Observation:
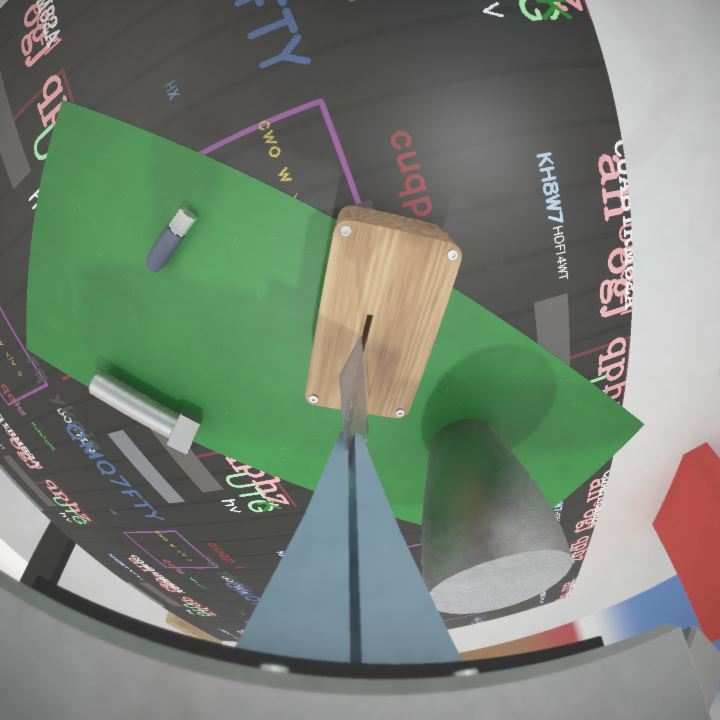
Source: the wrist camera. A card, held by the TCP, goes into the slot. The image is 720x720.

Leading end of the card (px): (364, 384)
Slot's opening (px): (359, 359)
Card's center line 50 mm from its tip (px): (356, 417)
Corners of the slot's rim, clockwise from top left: (367, 314), (373, 315), (352, 399), (347, 398)
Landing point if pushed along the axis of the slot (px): (364, 372)
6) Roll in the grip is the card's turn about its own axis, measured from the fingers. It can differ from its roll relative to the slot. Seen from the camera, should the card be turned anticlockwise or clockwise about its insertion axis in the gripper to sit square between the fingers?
Clockwise
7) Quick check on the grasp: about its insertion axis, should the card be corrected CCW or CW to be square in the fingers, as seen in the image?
CW
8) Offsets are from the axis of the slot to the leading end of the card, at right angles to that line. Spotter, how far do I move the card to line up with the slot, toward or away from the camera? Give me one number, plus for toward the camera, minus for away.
+8.5 mm
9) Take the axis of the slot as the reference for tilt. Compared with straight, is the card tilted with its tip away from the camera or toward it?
It's tilted with its tip away from the camera.
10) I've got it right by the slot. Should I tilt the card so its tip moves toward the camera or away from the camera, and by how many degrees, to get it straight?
Tip toward the camera, 20°
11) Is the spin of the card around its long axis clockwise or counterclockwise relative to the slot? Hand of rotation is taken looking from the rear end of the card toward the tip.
Counterclockwise
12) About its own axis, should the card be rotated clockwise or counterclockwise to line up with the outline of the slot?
Clockwise
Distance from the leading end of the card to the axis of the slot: 8.9 mm
